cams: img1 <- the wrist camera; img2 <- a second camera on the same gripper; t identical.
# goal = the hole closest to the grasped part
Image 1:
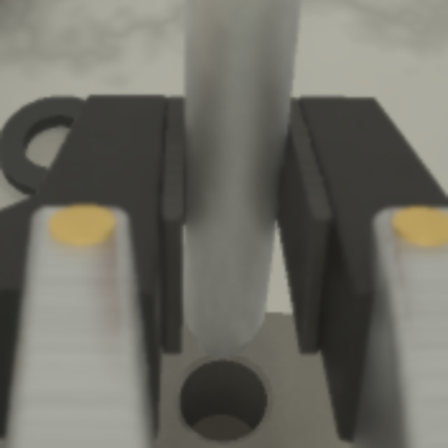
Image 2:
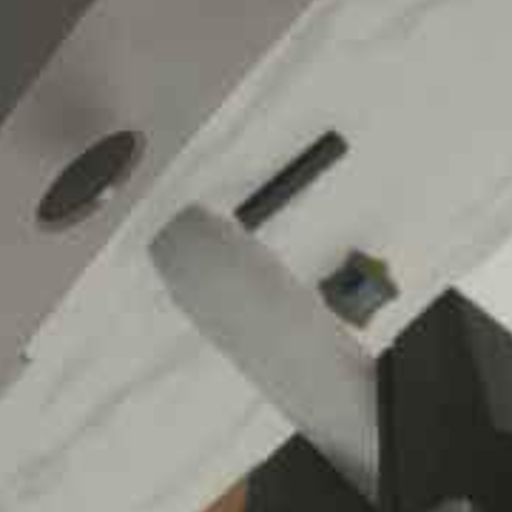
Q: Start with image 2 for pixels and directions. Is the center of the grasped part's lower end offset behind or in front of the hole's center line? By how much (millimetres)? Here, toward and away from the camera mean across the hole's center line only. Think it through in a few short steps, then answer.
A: Image 2: leading end at [172, 227], hole at [91, 182]
Image 1: leading end at [222, 336], hole at [223, 397]
Let g be the gap along the axis, d the offset away from image 2's camera, and s the offset to the right in image 2
s ≈ 2.7 mm
In image 2 it looks 8.2 mm out along the axis: 0.93 g + 0.37 d - 0.01 s = 8.2
In image 1 it looks 7.6 mm out along the axis: 0.38 g + 0.83 d + 0.41 s = 7.6
Solving: g = 7.0 mm, d = 4.6 mm
=> 4.6 mm behind

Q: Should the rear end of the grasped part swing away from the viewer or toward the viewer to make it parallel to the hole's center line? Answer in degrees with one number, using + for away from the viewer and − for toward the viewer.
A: -6

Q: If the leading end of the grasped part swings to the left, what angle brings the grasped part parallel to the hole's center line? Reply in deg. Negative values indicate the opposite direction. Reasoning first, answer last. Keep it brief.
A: Leading end at [172, 227]
20 mm back along its center line: [322, 379]
If it were straight, that would be at [316, 384]
The difference has a component of 7.6 px to the right
At about 10.93 px/mm, that's 7.6 / 10.93 = 0.7 mm
Its rear end leans asin(0.7 / 20) = 2° that way, so its leading end points to the left
=> -2
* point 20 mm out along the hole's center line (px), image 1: [226, 327]
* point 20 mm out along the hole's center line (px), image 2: [236, 342]
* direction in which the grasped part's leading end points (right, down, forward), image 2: [-0.70, -0.71, -0.09]
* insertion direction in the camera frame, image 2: [-0.69, -0.73, 0.03]
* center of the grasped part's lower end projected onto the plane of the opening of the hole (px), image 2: [125, 175]
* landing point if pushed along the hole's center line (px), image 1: [221, 360]
